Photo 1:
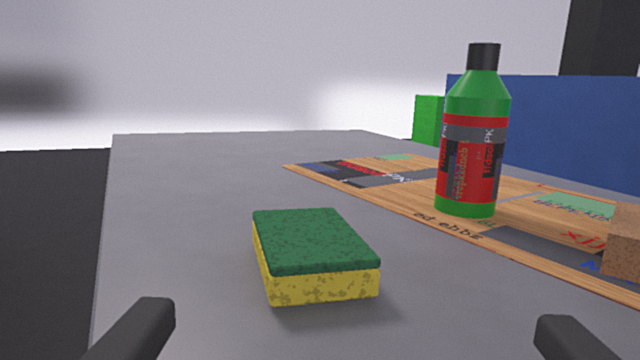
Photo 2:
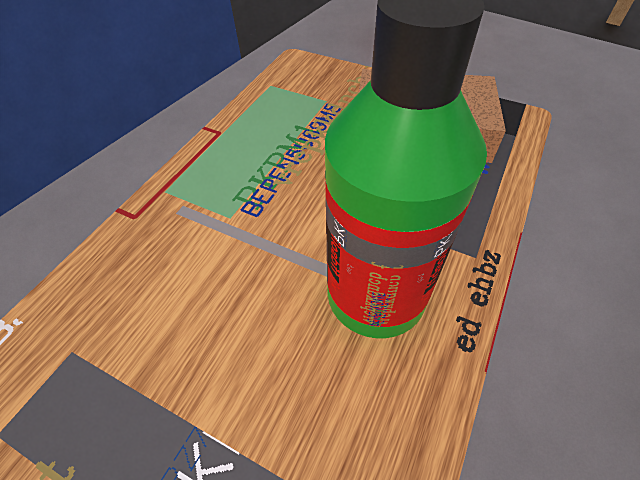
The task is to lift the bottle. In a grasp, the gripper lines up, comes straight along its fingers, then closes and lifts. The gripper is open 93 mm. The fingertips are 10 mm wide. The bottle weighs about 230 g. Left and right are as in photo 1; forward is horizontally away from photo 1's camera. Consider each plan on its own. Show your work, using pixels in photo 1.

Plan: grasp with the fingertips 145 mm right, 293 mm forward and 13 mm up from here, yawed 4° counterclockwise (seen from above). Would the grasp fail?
Open fingertips: (435, 135) and (531, 138)
Their height above the table: 73 mm
Way in: clear.
The fingers overlap it by 23 mm from their tips.
Width at the pads: 55 mm
Once gripped, the pads press on it about 10° from head-on.
Weight: about 230 g
Center of mass: (471, 144)
The pads can hold that.
Answer: No.

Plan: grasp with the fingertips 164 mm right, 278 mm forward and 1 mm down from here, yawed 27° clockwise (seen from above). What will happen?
Open fingertips: (456, 149) and (567, 161)
Their height above the table: 60 mm
Way in: a finger hits the bottle at (452, 149).
Answer: A finger hits the bottle on the way in.

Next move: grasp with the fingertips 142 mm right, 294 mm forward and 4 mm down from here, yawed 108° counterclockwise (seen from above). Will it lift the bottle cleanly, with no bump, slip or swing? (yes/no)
Open fingertips: (449, 146) and (513, 164)
Their height above the table: 57 mm
Way in: clear.
The fingers overlap it by 25 mm from their tips.
Width at the pads: 57 mm
Once gripped, the pads press on it about 10° from head-on.
Weight: about 230 g
Center of mass: (471, 144)
The pads can hold that.
Answer: yes

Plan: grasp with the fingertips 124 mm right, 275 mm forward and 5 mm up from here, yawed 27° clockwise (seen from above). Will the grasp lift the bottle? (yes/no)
Open fingertips: (416, 141) and (523, 153)
Their height above the table: 66 mm
Way in: clear.
The fingers overlap it by 3 mm from their tips.
They only catch its edge, so the first finger pushes it aside.
Answer: no

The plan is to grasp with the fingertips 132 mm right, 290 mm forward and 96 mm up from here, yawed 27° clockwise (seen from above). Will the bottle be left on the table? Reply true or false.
Open fingertips: (430, 43) and (542, 43)
Their height above the table: 156 mm
Way in: clear.
The fingers overlap it by 4 mm from their tips.
They meet a corner or a slope.
That's too steep for friction to hold.
Answer: true

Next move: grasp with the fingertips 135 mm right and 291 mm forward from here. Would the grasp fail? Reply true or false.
Open fingertips: (423, 148) and (522, 152)
Their height above the table: 61 mm
Way in: clear.
The fingers overlap it by 21 mm from their tips.
Width at the pads: 54 mm
Once gripped, the pads press on it about 15° from head-on.
Weight: about 230 g
Center of mass: (471, 144)
The pads can hold that.
Answer: false
